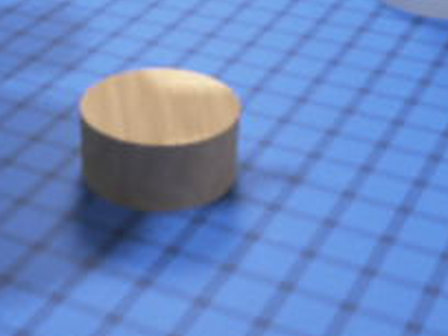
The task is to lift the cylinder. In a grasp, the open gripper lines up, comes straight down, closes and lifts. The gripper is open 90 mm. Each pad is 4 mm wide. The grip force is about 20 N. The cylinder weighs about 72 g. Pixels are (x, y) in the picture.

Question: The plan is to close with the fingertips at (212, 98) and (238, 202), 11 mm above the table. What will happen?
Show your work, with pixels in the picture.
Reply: Way in: clear.
The fingers overlap it by 21 mm from their tips.
They meet a corner or a slope.
That's too steep for friction to hold.
Answer: It slips out as the fingers close.
